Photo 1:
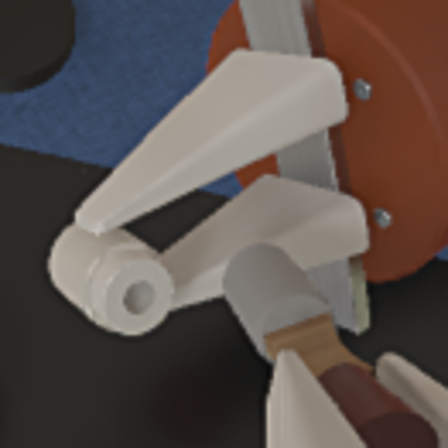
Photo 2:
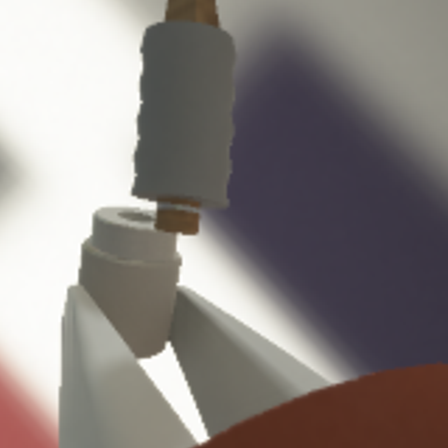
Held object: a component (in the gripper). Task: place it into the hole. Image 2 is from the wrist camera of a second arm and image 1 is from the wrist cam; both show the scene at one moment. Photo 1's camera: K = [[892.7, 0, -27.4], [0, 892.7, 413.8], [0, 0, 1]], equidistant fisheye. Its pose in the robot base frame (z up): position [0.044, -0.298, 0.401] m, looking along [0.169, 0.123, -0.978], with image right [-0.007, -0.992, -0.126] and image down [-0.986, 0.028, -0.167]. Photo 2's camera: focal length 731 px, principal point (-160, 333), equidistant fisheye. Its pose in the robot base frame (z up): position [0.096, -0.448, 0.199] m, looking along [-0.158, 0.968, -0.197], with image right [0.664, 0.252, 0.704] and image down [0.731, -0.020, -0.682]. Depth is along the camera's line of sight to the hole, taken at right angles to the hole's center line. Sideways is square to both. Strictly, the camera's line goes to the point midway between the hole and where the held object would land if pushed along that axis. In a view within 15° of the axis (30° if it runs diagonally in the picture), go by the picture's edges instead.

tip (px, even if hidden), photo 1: (253, 271)
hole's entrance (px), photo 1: (139, 297)
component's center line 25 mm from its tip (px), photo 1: (288, 319)
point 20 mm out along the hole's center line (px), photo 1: (188, 336)
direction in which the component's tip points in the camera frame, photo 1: [0.02, -0.49, 0.87]
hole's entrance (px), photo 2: (136, 216)
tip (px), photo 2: (175, 232)
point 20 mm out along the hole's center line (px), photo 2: (147, 111)
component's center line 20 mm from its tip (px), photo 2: (186, 105)
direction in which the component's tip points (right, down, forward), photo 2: [-0.11, 0.99, 0.12]
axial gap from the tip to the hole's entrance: 0.004 m
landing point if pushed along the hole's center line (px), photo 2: (171, 259)
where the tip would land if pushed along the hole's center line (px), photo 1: (242, 264)
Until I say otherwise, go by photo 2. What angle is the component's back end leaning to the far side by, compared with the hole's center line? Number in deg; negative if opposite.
18
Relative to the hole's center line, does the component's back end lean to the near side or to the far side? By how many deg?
far side, 18°
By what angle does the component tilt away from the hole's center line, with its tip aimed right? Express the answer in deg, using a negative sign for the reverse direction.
2
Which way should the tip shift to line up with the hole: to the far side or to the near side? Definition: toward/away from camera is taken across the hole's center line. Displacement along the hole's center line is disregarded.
far side
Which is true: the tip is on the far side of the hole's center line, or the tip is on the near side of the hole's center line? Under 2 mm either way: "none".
near side
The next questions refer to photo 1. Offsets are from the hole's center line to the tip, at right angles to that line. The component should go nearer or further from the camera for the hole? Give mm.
Nearer, 17 mm.
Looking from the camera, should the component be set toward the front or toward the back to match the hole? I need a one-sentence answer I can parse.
It should be set toward the front.
